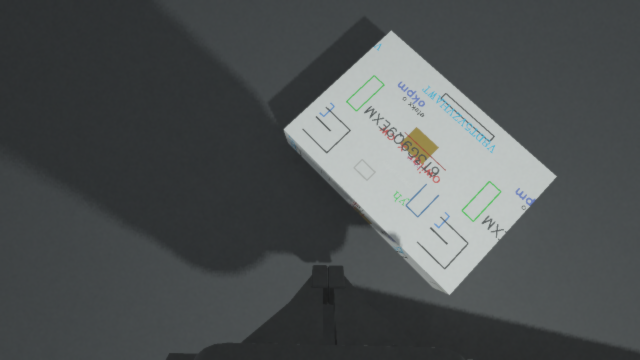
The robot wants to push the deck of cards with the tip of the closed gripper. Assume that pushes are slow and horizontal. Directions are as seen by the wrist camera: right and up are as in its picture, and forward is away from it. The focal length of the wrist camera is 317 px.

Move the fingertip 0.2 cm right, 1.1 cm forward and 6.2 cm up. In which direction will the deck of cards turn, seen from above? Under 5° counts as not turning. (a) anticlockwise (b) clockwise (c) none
b

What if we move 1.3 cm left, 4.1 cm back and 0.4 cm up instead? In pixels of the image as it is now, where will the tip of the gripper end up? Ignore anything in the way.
(287, 300)

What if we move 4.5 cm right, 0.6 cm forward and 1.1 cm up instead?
(425, 245)
